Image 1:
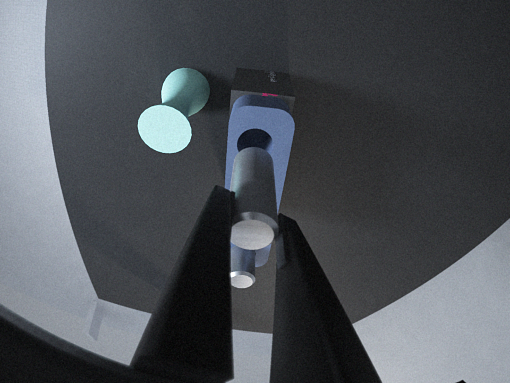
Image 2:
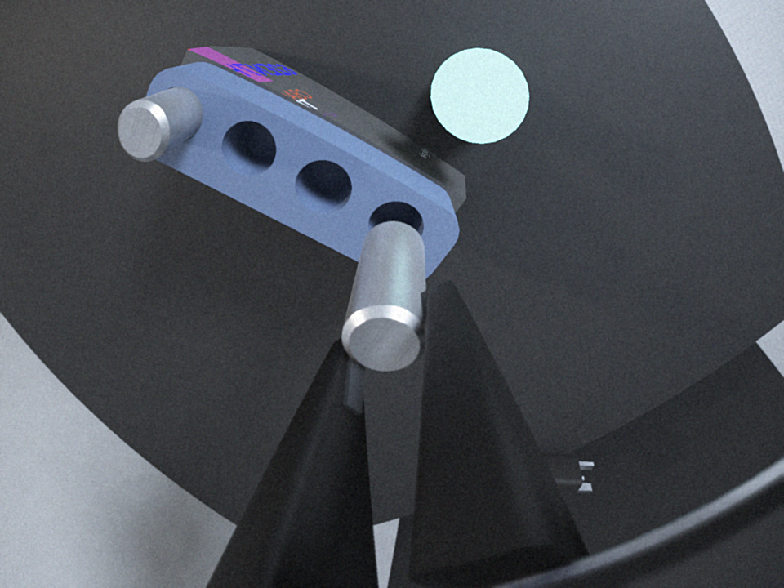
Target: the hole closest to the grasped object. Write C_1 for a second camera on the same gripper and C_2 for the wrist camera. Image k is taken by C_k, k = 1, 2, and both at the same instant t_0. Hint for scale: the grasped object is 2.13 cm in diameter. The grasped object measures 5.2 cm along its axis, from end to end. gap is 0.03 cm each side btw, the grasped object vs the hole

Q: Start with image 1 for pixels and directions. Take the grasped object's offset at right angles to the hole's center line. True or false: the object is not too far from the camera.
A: False
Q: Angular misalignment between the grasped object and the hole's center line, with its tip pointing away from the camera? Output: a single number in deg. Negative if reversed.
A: -3
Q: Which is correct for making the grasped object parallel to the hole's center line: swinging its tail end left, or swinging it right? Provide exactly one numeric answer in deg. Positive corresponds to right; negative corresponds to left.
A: 0
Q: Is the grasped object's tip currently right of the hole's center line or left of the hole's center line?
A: Left
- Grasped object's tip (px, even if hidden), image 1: x=253, y=162
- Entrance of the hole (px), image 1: x=255, y=145
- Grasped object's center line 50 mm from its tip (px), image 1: x=251, y=230
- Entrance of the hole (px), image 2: x=395, y=226
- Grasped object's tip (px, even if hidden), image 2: x=393, y=246
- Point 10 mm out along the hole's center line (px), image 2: x=396, y=238
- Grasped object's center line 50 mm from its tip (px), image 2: x=384, y=339
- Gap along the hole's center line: 18.8 mm
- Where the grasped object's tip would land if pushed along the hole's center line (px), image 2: x=393, y=223
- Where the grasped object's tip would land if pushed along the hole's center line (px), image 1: x=253, y=147
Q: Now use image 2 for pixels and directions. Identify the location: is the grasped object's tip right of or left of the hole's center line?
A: Left
